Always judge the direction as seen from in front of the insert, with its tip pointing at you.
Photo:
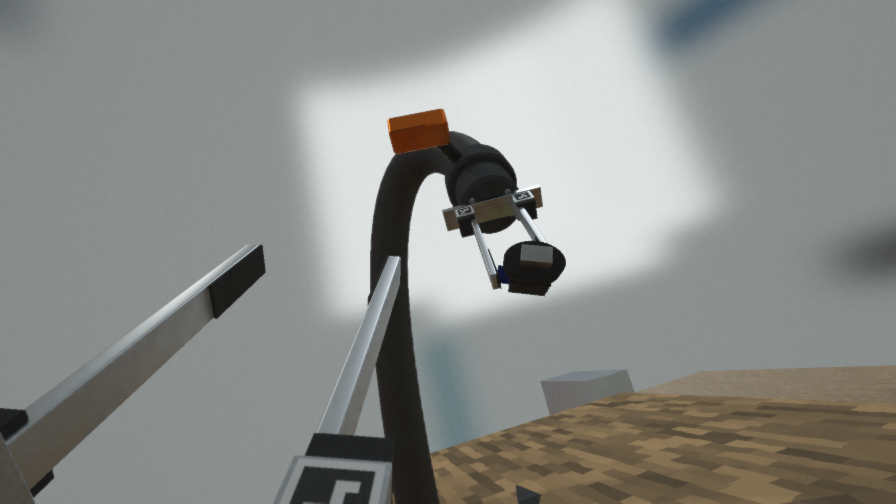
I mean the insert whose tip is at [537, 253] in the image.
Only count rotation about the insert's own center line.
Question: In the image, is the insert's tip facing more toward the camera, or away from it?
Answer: Toward
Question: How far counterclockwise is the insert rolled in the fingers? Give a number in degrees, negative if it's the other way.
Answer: -20.7
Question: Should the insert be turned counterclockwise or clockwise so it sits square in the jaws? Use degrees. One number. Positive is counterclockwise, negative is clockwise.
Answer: 20.7
